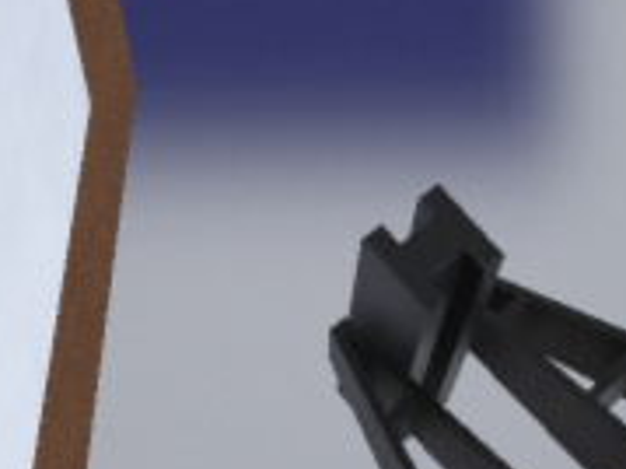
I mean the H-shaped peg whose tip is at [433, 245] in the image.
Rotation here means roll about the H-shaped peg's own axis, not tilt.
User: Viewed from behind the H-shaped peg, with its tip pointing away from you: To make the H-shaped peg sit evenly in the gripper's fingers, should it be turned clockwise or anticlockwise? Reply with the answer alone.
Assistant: clockwise
